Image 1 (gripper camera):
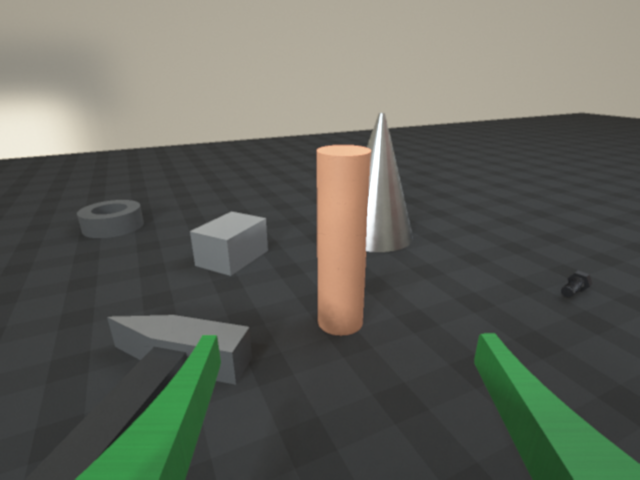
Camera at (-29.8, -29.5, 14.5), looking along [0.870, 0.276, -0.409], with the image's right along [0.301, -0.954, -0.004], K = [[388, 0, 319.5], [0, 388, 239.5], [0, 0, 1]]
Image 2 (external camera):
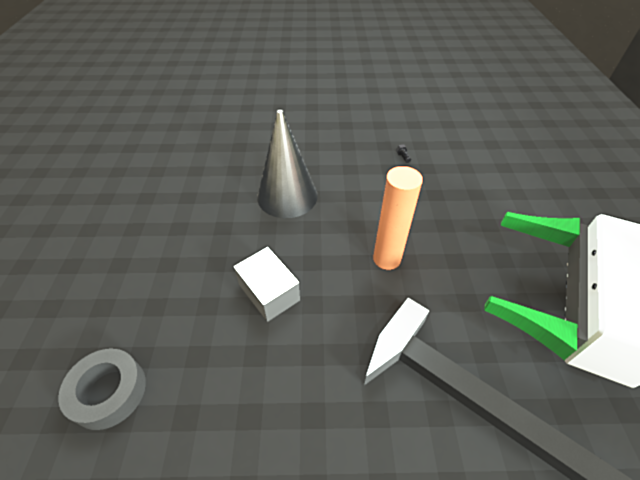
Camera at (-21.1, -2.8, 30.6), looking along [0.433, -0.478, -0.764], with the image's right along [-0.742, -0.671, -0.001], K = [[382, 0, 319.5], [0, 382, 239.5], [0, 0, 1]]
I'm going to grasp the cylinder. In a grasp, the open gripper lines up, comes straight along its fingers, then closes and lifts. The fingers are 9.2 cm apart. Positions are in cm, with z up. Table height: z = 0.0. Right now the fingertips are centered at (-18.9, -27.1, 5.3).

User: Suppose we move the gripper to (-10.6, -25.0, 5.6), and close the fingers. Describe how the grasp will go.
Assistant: It's held firmly, and lifts cleanly.

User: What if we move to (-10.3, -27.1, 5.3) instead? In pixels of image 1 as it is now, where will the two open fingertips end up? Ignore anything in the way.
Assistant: (301, 248) and (468, 248)

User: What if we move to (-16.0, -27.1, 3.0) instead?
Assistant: (259, 347) and (465, 346)

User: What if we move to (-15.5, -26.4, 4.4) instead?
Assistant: (246, 310) and (451, 309)
